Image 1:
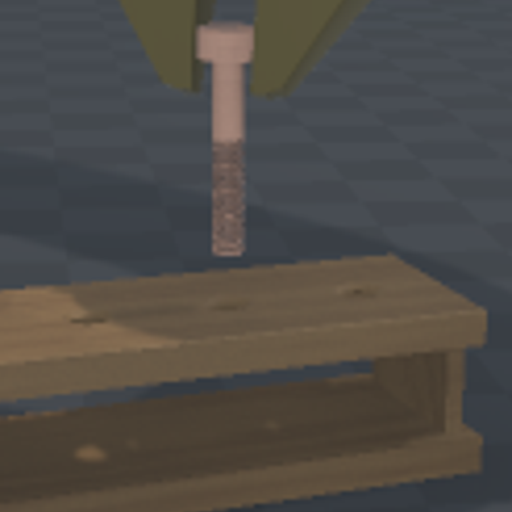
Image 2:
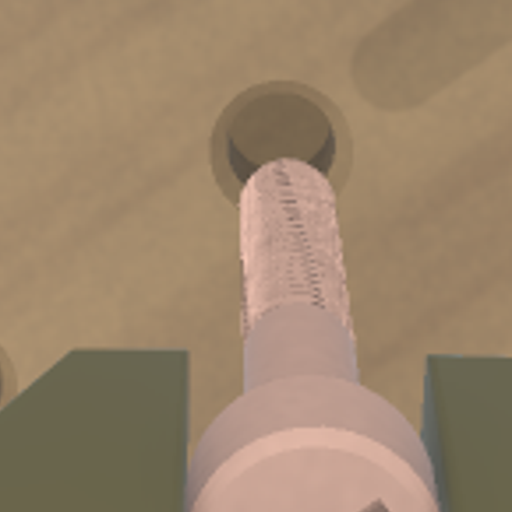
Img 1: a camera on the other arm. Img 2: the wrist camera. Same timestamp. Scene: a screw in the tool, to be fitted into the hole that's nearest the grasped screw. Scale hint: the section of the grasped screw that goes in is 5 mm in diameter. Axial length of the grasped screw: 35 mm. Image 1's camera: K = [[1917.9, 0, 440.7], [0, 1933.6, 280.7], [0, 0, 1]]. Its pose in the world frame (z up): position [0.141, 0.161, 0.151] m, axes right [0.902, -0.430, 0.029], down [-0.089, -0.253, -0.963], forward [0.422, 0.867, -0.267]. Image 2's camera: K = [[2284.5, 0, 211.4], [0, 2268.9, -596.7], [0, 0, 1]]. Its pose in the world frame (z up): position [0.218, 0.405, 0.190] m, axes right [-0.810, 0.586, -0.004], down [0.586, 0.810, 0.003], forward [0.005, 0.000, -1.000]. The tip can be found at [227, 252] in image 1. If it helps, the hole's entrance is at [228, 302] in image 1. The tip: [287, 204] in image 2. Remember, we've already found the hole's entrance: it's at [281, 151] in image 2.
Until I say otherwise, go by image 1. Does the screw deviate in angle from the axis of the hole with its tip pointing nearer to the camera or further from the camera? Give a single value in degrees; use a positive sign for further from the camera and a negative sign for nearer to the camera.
0
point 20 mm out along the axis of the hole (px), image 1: [228, 179]
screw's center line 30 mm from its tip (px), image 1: [228, 62]
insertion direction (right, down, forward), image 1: [-0.03, 0.96, 0.27]
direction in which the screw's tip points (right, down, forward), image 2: [0.00, -0.01, 1.00]
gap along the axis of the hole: 8.3 mm
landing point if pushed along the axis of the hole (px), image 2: [282, 151]
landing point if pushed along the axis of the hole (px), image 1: [227, 302]
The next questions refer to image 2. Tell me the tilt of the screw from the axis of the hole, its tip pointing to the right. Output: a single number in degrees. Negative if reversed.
0
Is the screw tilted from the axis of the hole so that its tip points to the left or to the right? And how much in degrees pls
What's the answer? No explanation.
0 degrees
